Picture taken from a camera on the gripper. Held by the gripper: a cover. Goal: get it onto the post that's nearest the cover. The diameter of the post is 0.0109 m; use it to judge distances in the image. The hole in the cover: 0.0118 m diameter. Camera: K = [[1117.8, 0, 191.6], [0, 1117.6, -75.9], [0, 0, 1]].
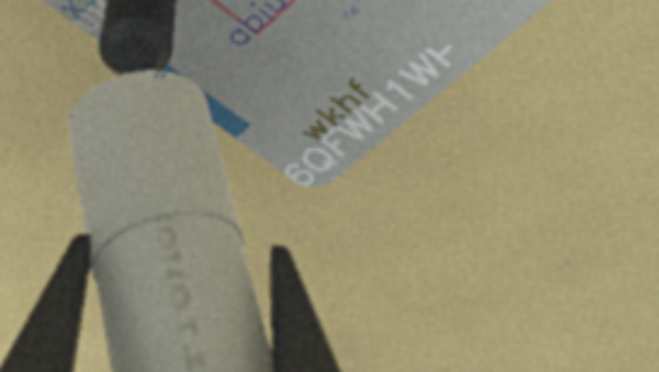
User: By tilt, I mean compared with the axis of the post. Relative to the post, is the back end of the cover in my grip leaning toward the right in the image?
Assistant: Yes
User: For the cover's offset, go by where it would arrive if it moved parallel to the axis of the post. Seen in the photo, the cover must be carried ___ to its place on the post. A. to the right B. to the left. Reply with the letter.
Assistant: B
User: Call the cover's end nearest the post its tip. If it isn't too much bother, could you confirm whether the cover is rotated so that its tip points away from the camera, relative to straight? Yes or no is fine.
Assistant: No
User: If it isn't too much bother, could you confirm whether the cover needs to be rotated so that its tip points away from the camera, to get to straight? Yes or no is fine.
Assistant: Yes
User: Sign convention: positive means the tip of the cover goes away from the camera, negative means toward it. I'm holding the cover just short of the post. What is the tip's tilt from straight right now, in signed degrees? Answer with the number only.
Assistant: -14
